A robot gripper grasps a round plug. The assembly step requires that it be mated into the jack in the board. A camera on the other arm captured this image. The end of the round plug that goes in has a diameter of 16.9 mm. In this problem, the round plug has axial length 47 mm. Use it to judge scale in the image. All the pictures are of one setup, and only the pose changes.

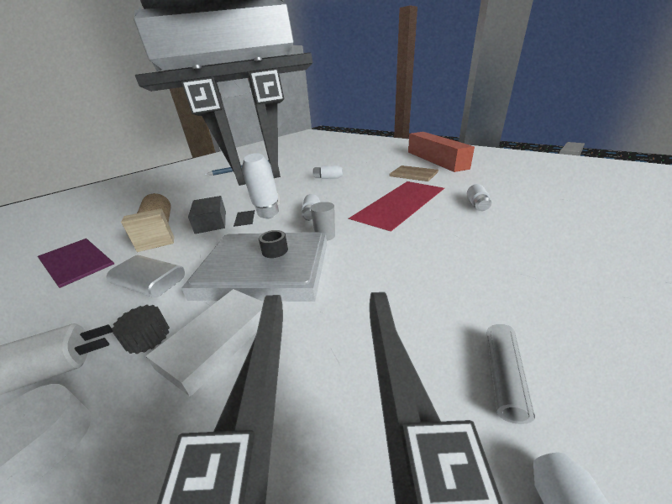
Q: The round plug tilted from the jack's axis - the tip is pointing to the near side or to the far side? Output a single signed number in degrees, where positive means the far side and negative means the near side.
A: 11

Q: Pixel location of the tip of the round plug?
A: (268, 214)

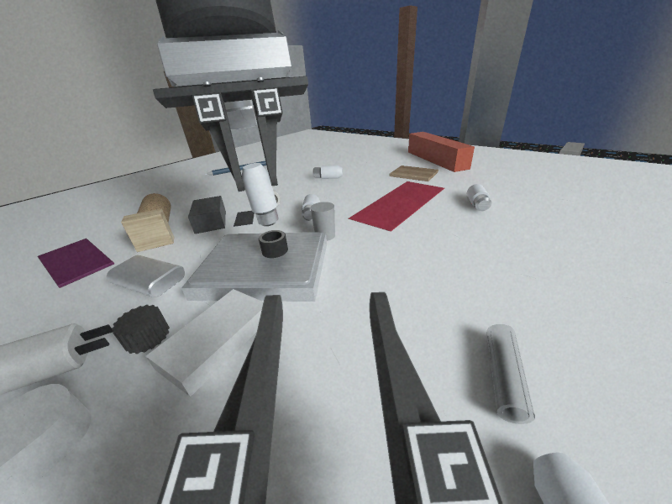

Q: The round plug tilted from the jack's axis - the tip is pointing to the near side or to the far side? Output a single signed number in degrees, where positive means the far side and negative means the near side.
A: 0

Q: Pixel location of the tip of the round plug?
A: (269, 222)

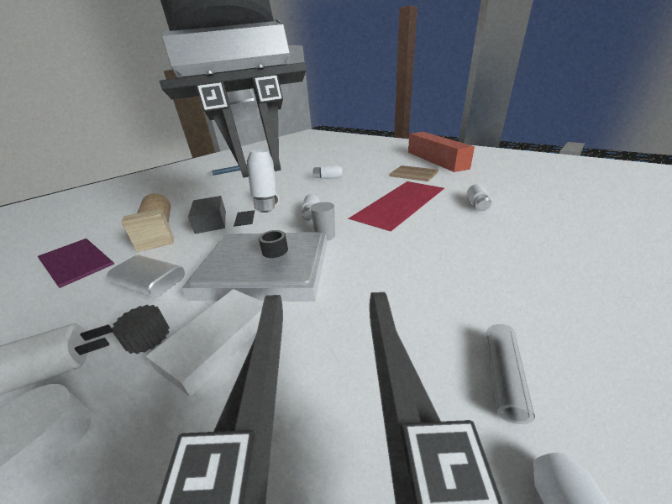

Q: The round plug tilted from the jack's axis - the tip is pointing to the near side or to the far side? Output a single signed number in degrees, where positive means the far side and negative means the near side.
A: -3

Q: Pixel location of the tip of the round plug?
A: (265, 210)

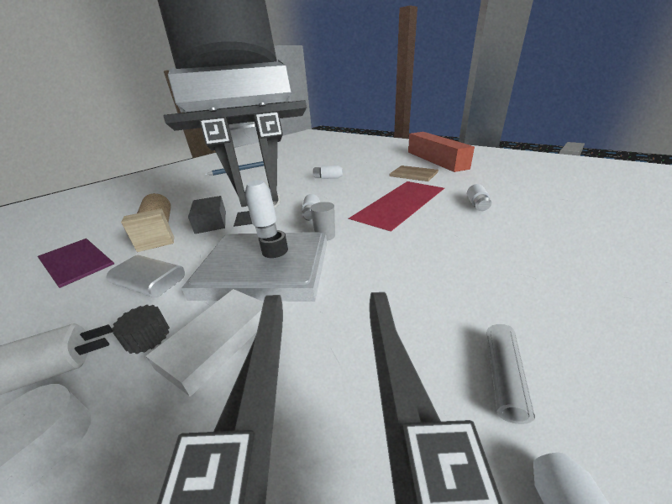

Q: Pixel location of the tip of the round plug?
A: (267, 235)

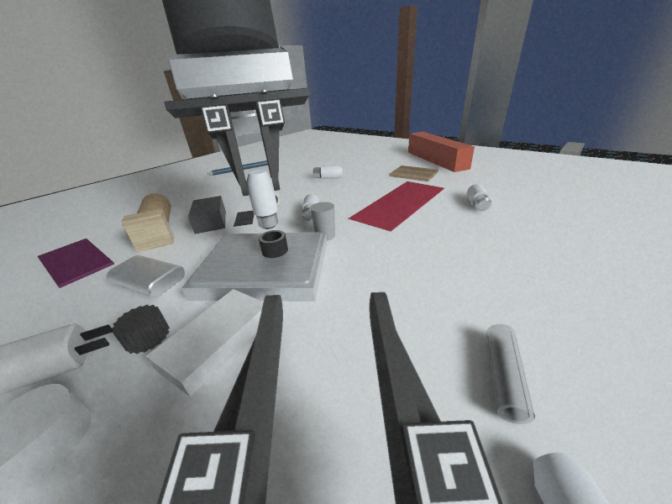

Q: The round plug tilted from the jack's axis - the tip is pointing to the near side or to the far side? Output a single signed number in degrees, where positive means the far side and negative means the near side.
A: 0

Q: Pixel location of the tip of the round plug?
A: (268, 225)

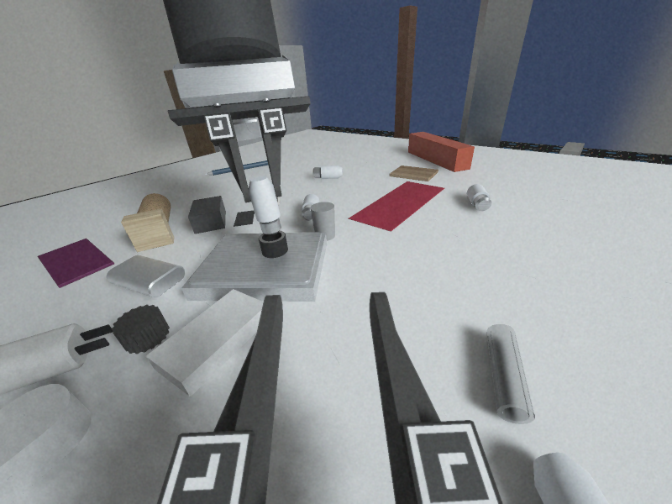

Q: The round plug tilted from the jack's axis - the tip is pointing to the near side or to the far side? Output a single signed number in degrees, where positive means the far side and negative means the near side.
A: -1

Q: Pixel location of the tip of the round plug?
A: (272, 231)

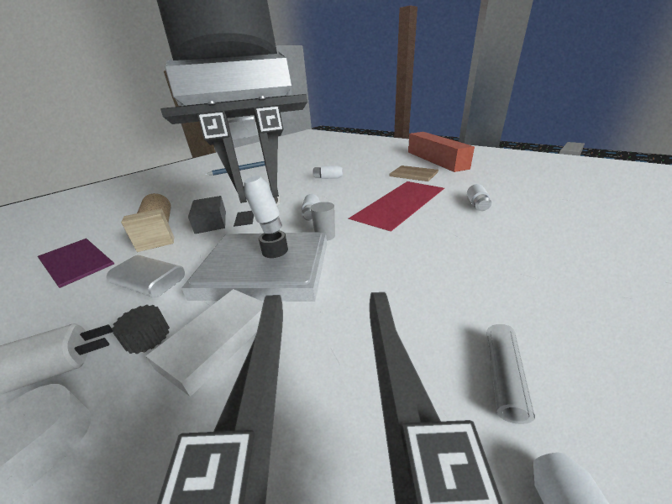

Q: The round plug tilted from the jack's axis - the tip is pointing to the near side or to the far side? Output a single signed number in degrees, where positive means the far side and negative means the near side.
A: 0

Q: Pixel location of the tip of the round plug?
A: (273, 230)

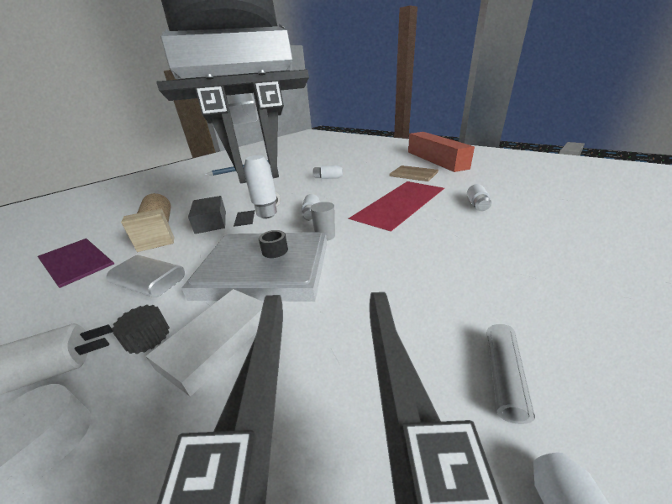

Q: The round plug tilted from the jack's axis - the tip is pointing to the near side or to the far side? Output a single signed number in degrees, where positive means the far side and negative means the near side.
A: 0

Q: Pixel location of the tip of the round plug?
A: (267, 215)
